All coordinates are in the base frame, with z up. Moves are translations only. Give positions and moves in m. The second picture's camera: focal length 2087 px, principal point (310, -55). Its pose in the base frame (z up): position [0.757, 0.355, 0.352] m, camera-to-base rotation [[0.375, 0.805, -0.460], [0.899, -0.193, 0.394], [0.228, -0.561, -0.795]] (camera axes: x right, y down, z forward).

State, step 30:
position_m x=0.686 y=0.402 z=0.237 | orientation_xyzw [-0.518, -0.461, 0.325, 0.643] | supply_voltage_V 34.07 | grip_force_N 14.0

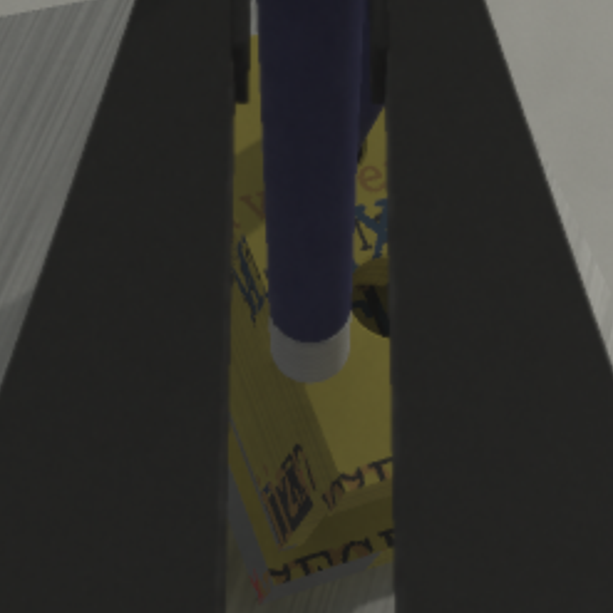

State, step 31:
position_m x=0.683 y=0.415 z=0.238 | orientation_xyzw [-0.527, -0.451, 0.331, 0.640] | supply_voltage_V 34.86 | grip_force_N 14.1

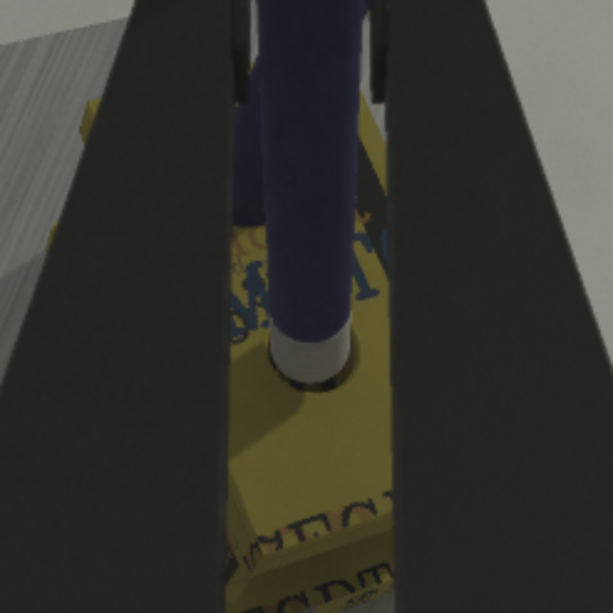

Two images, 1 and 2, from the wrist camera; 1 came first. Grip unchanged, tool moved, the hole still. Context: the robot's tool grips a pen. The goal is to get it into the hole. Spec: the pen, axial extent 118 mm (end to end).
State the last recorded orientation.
[-0.527, -0.451, 0.331, 0.640]
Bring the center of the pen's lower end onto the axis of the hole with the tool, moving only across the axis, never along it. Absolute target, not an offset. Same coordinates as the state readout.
x=0.682 y=0.416 z=0.238
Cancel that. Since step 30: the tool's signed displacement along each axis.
x=-0.003 y=0.013 z=0.001
